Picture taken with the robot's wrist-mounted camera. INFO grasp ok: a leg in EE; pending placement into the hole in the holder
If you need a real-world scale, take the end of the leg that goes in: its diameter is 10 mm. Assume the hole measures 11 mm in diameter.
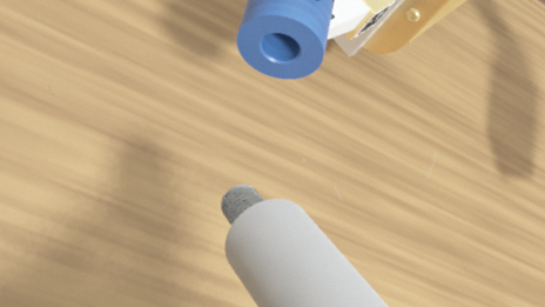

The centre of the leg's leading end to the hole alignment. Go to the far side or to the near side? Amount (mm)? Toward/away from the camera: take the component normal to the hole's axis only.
2.8 mm to the far side

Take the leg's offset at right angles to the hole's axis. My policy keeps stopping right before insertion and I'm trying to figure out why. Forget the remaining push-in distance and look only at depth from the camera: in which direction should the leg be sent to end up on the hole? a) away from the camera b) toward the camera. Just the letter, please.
a

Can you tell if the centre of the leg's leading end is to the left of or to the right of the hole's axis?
left

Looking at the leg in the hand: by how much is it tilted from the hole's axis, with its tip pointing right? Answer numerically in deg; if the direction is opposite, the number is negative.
-25.4

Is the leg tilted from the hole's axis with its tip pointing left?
yes

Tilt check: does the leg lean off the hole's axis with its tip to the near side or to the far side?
far side

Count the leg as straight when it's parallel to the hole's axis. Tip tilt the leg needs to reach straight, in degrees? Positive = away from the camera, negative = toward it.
-34.1°

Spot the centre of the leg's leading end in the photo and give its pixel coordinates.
[239, 201]

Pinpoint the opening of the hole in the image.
[280, 48]

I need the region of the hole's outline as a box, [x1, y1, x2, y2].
[261, 34, 299, 62]

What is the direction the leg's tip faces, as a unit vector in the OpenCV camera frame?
[-0.49, -0.42, 0.76]

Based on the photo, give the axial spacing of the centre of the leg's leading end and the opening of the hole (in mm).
55.9

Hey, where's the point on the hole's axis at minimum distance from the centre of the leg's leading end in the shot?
[240, 208]

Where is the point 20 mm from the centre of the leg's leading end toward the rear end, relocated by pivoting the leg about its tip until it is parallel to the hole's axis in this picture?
[221, 273]
